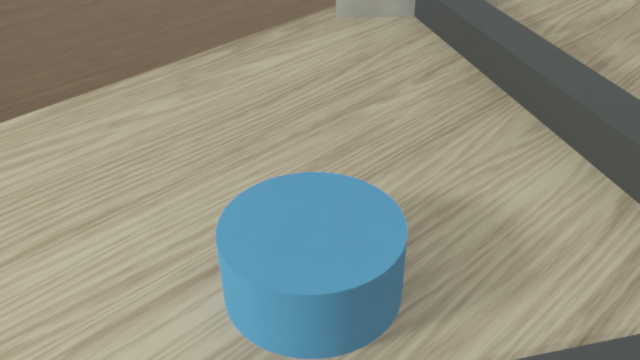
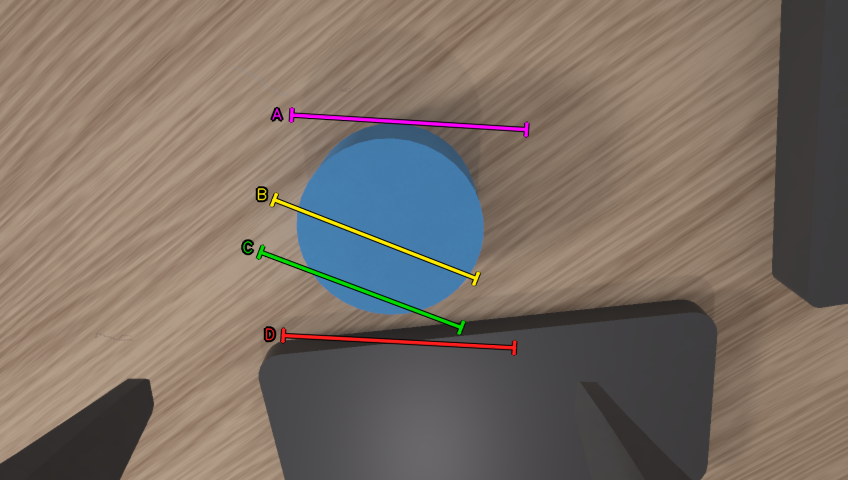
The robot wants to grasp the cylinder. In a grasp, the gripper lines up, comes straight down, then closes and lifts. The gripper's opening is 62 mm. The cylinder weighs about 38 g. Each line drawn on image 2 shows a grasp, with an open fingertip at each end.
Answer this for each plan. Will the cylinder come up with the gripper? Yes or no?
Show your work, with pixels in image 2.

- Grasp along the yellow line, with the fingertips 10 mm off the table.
Open fingertips: (274, 199) and (476, 278)
Way in: clear.
The fingers overlap it by 12 mm from their tips.
Width at the pads: 48 mm
Once gripped, the pads press on it about 5° from head-on.
Weight: about 38 g
Center of mass: (392, 217), 8 mm horizontally from the middle of where it's gripped
The pads can hold that.
Answer: Yes
